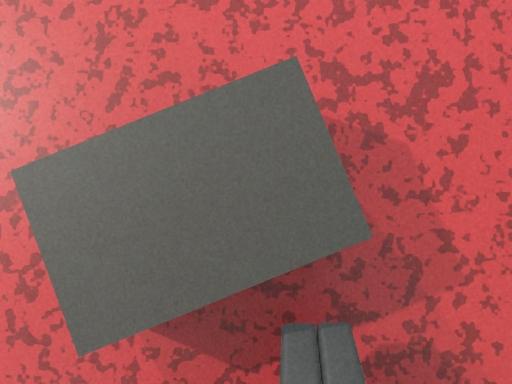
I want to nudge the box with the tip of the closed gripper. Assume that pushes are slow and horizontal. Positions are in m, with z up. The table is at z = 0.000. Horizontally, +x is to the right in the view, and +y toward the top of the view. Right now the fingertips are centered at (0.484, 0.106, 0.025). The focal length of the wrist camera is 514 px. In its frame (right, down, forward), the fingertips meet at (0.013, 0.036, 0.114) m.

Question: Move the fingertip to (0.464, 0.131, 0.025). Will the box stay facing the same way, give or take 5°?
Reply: Yes

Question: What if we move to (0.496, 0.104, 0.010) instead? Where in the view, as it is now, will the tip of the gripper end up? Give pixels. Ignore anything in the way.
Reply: (357, 350)

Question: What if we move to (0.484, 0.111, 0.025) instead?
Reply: (314, 333)
